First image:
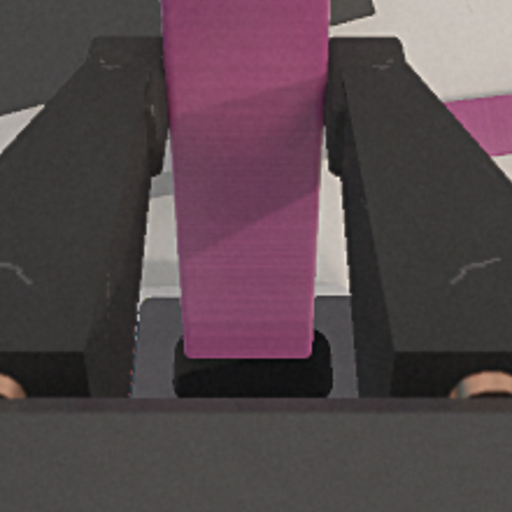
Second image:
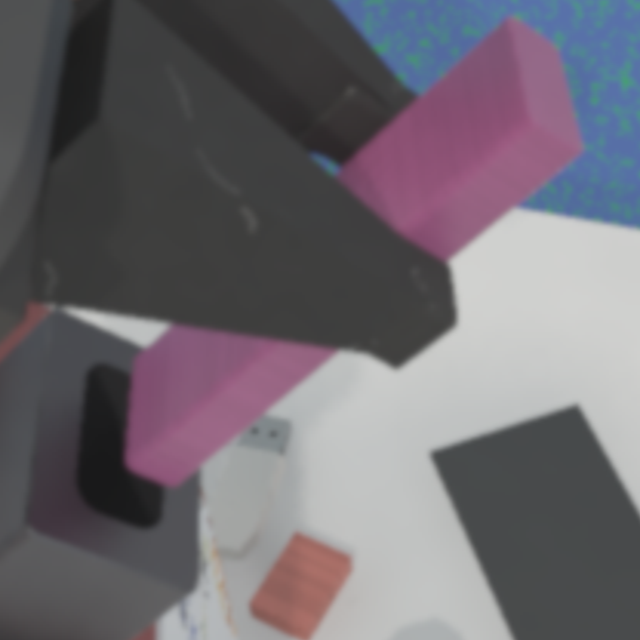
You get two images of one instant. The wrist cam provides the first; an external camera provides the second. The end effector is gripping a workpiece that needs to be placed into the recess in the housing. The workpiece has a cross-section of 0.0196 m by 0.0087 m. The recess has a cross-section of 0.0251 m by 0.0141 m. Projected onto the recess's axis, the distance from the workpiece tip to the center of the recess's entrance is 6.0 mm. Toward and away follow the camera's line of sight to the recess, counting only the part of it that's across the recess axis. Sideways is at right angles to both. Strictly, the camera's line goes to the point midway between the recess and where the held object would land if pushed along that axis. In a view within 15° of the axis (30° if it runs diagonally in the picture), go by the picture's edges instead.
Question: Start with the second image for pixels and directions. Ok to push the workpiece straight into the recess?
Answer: Yes. It's lined up and straight, so slide it straight in.
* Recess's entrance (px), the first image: [252, 364]
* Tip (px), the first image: [248, 335]
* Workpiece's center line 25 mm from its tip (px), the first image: [247, 223]
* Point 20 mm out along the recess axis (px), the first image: [252, 281]
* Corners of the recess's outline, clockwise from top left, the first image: [176, 327], [328, 326], [335, 404], [170, 406]
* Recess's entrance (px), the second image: [123, 443]
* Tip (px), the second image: [155, 420]
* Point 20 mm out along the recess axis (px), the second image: [209, 368]
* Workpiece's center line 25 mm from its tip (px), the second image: [267, 323]
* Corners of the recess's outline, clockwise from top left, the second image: [87, 354], [168, 390], [162, 538], [72, 503]
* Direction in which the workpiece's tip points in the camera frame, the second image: [-0.65, 0.59, 0.47]
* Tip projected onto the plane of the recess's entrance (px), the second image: [130, 442]
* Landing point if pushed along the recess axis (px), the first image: [248, 359]
